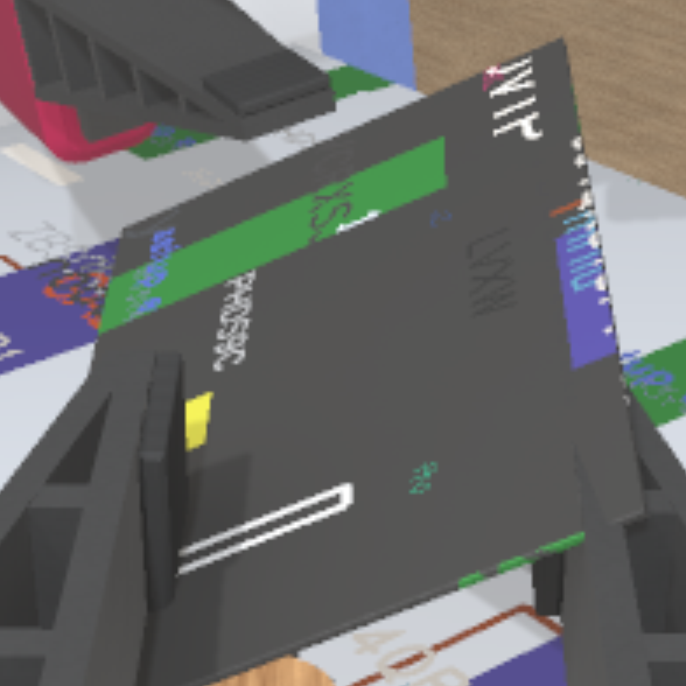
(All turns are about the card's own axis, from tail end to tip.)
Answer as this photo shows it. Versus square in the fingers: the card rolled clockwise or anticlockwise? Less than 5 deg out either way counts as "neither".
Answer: anticlockwise
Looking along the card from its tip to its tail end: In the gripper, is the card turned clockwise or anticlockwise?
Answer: clockwise
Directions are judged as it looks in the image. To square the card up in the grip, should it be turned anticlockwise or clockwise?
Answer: clockwise
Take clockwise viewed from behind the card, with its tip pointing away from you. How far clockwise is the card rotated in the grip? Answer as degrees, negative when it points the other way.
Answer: -26.4
